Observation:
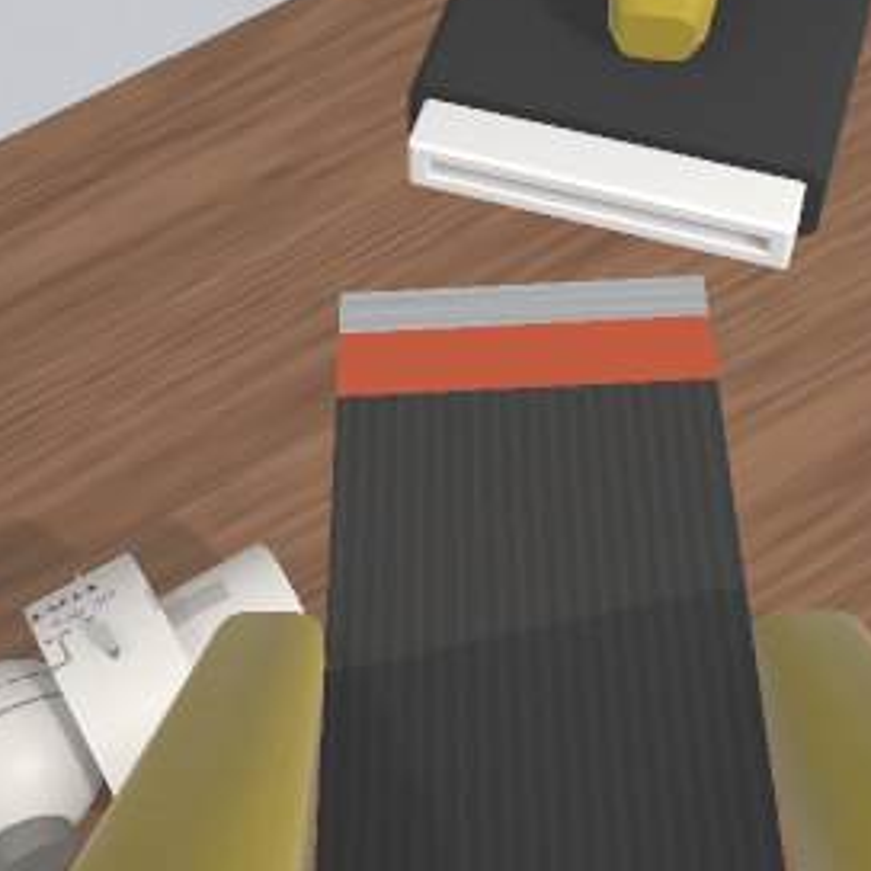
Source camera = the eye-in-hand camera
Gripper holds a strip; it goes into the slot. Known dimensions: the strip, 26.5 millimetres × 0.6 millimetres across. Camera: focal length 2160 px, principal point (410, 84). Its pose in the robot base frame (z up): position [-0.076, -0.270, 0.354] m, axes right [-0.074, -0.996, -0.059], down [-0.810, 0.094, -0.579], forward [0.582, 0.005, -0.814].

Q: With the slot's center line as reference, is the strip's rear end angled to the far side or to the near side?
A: Near side
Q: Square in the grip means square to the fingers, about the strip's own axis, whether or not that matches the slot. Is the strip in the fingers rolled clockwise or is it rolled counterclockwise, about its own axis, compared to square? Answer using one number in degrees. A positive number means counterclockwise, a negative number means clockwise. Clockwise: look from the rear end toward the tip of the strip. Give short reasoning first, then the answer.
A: Across its tip, its midline runs from (347, 296) to (696, 278)
Square in the fingers, that would run from (346, 288) to (695, 287)
So it's rolled about 4° counterclockwise
Final answer: 4
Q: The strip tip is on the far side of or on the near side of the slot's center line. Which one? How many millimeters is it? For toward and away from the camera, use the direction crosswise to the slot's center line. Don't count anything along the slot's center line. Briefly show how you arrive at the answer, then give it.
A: Tip at (521, 287), slot at (594, 207)
Gap along the axis ≈ 13.7 mm
Pushed straight in, it lands at (569, 150)
Its miss has a component of 45.9 px to the near side
Scale that way ≈ 7.95 px/mm
Offset = 45.9 / 7.95 = 5.8 mm
Final answer: 5.8 mm to the near side
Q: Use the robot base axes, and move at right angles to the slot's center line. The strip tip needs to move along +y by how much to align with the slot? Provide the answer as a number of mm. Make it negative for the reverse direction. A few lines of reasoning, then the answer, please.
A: Move right ≈ 3.3 mm, along [-0.38, -0.91, -0.17]
Move to the far side ≈ 5.8 mm, along [-0.04, 0.20, -0.98]
y: 3.3 × -0.91 + 5.8 × 0.2 = -1.8 mm
Final answer: -1.8
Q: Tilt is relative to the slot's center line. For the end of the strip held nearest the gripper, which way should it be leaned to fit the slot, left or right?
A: left
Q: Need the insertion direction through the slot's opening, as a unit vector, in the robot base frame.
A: [0.92, -0.37, -0.12]
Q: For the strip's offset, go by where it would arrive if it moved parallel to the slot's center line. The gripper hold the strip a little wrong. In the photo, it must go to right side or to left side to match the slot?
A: Right side
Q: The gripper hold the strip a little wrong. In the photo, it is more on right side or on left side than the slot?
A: Left side
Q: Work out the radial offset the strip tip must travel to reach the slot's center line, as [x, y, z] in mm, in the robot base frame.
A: [-1.5, -1.8, -6.2]
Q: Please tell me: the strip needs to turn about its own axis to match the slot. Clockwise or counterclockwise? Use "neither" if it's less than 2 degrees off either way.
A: Clockwise
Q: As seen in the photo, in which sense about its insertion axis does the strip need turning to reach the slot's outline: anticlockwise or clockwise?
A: clockwise
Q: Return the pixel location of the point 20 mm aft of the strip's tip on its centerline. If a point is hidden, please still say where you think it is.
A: (531, 502)
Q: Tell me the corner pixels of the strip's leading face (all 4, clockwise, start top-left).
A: (347, 293), (696, 275), (696, 282), (348, 299)
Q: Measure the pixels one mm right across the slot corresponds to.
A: 12.7
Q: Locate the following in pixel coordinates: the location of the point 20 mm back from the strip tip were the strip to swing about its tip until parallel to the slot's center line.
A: (440, 517)
